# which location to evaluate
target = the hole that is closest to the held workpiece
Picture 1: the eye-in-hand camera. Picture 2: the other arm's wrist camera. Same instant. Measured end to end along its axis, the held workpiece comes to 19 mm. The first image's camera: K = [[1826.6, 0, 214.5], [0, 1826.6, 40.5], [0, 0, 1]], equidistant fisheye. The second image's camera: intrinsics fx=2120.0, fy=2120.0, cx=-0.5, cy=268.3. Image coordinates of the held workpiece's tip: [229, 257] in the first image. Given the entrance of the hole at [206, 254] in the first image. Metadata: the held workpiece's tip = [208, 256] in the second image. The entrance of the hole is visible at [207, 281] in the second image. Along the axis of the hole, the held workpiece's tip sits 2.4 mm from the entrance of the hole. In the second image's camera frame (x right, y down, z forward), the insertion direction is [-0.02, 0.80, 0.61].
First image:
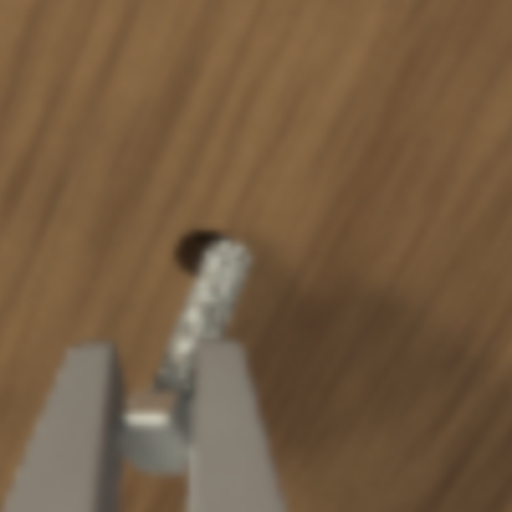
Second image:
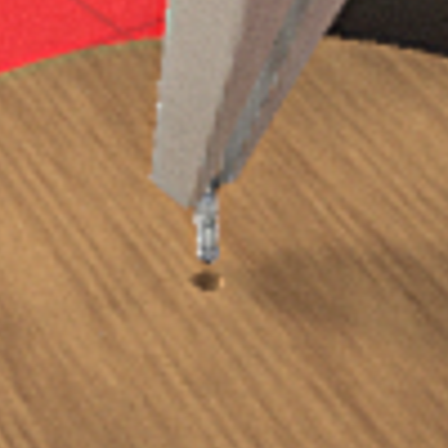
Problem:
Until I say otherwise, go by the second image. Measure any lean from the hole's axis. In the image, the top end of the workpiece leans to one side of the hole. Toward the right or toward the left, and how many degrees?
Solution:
Toward the left, 5.6°
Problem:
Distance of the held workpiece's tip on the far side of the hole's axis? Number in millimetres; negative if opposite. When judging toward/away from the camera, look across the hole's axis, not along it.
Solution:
2
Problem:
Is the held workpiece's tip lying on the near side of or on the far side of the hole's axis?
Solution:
far side
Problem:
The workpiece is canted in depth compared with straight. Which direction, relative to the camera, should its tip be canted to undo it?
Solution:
Toward the camera
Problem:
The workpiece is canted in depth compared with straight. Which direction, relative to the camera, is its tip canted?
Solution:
Away from the camera
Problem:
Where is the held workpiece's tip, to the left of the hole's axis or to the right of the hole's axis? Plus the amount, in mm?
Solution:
0 mm
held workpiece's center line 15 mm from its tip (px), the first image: [170, 402]
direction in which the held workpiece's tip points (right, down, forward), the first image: [0.24, -0.50, 0.83]
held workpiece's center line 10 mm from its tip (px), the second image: [205, 202]
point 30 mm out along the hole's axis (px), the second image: [225, 95]
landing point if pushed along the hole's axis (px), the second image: [206, 270]
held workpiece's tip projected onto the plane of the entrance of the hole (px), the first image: [232, 236]
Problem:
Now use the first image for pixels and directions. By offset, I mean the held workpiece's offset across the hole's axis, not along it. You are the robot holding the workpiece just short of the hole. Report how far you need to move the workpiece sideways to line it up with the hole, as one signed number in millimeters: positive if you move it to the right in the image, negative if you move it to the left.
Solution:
-2 mm
